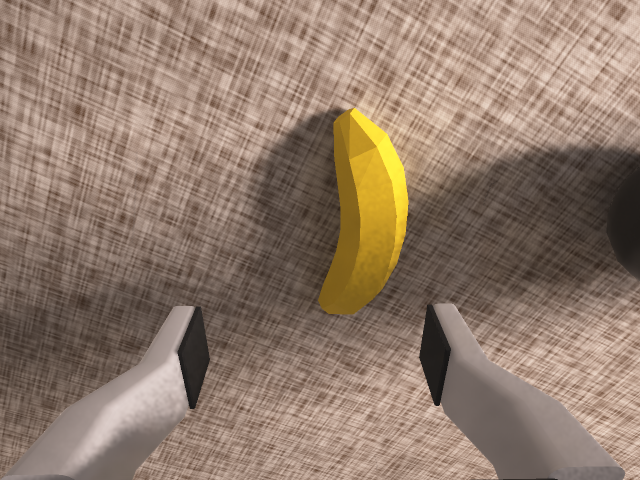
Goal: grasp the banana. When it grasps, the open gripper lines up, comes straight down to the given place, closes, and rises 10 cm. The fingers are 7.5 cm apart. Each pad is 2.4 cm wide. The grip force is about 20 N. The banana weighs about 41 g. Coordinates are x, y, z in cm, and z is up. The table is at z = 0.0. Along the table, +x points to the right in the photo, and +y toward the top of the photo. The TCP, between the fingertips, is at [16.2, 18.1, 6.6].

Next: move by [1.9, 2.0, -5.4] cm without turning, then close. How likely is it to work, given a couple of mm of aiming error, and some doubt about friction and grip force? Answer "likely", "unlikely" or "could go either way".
could go either way

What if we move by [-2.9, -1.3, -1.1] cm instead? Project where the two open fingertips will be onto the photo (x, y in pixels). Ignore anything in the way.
[141, 341] and [337, 339]

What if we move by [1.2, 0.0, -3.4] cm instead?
[254, 278] and [432, 277]

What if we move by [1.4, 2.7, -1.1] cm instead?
[243, 250] and [464, 248]
